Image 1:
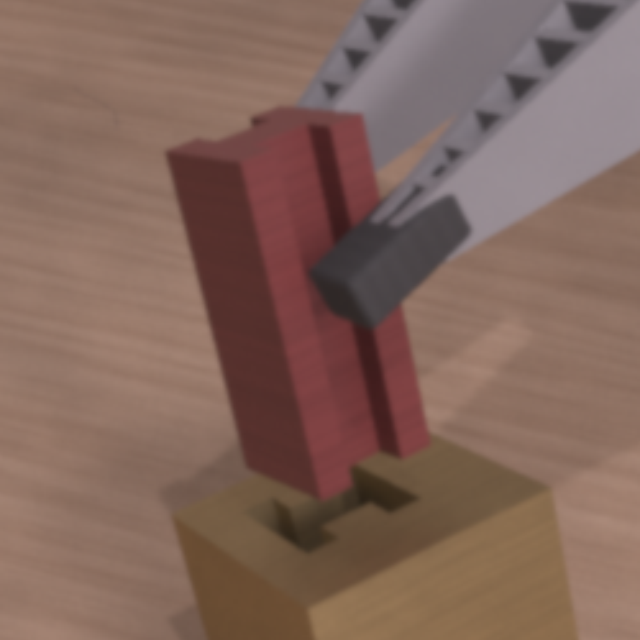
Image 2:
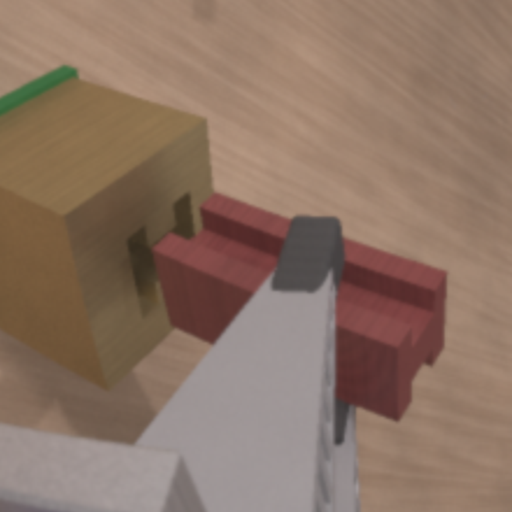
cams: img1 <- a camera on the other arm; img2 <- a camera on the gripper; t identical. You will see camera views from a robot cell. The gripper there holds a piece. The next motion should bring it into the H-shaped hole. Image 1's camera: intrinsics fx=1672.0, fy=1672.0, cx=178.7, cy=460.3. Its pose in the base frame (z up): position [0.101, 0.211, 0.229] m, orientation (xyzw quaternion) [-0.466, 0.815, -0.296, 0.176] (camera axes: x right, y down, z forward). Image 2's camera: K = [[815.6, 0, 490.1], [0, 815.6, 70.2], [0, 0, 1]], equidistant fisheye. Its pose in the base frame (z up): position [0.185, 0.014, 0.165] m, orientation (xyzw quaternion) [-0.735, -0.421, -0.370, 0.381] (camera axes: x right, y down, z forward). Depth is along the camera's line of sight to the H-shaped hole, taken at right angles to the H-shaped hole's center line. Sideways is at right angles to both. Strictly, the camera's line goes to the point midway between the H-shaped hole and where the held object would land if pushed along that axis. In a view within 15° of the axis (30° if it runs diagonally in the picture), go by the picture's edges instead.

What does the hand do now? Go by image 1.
Roll the piece 4.4 degrees clockwise, as seen from its tail end. Shift the piece 2.8 mm left and 2.3 mm farther from the camera. Then slide it straight in.
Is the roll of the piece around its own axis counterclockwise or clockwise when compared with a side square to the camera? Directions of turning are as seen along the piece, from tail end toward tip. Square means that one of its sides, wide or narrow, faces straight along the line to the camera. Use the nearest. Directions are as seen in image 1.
Counterclockwise
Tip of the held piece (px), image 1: (337, 457)
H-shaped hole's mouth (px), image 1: (329, 505)
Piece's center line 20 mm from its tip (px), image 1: (308, 333)
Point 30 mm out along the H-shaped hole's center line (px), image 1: (286, 325)
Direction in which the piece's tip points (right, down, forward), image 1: [0.24, 0.89, 0.39]
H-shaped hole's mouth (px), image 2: (165, 254)
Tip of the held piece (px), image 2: (192, 258)
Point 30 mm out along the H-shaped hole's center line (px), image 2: (288, 302)
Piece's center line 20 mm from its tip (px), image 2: (276, 293)
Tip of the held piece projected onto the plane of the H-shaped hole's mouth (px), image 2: (158, 245)
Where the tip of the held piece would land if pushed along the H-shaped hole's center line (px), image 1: (349, 508)
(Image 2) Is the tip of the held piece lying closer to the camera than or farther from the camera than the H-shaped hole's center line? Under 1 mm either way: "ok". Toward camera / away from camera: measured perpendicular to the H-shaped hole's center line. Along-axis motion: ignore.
Closer
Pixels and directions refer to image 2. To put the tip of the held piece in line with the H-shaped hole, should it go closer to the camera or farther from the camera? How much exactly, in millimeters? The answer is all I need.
3.4 mm farther
